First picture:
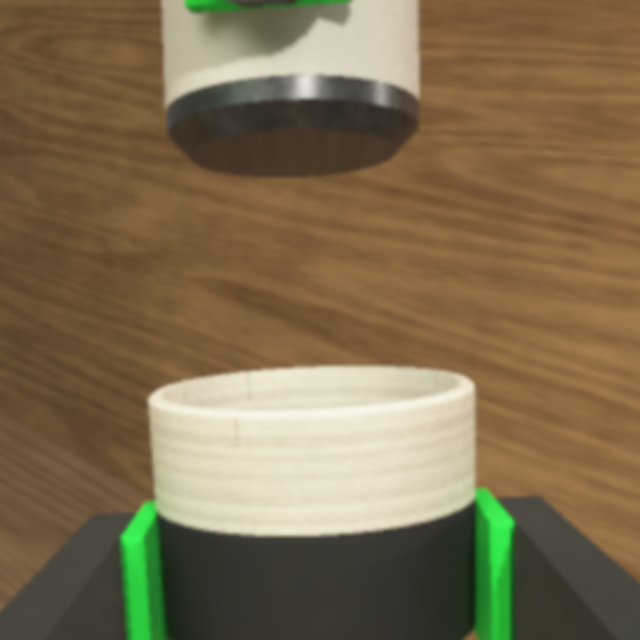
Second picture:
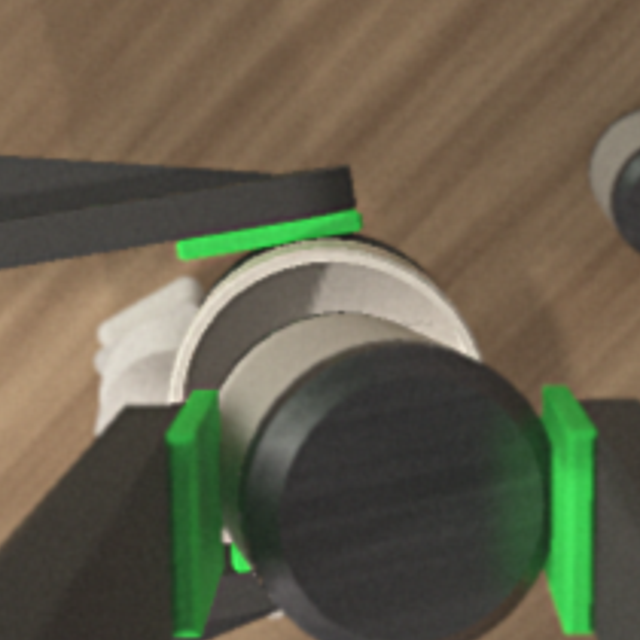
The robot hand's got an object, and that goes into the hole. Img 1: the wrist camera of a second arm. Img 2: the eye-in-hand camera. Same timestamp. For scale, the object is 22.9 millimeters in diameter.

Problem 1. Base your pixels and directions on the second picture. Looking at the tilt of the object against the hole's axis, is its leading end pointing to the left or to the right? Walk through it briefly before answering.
Leading end at (334, 445)
20 mm back along its center line: (391, 494)
If it were straight, that would be at (339, 499)
The difference has a component of 52.0 px to the right
At about 13.78 px/mm, that's 52.0 / 13.78 = 3.8 mm
Its back end leans asin(3.8 / 20) = 11° that way, so its leading end points to the left
Answer: Left
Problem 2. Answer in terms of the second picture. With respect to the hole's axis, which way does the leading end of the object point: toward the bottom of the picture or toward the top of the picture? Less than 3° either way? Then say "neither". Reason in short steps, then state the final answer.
Leading end at (334, 445)
20 mm back along its center line: (391, 494)
If it were straight, that would be at (339, 499)
The difference has a component of 4.1 px toward the top of the picture
At about 13.44 px/mm, that's 4.1 / 13.44 = 0.3 mm
Its back end leans asin(0.3 / 20) = 1° that way, so its leading end points toward the bottom of the picture
Answer: neither
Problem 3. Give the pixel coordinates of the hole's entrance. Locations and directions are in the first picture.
(310, 386)
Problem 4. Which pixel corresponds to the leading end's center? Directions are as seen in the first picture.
(293, 155)
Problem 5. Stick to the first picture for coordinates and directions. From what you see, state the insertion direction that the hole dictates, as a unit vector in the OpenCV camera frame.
[0.05, 0.97, 0.25]
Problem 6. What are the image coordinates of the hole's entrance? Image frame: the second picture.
(329, 409)
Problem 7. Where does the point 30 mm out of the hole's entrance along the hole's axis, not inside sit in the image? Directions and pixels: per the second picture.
(336, 476)
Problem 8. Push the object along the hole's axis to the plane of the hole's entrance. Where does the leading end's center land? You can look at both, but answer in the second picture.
(329, 402)
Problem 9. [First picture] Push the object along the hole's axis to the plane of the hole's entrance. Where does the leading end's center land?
(303, 386)
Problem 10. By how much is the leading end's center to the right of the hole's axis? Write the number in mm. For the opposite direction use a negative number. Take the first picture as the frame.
-0.7
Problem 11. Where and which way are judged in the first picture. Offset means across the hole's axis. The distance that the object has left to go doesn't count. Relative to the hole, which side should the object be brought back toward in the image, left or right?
Right
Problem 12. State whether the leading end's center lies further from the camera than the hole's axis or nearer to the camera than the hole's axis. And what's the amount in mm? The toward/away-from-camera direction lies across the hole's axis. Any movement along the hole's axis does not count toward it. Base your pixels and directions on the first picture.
0.1 mm further
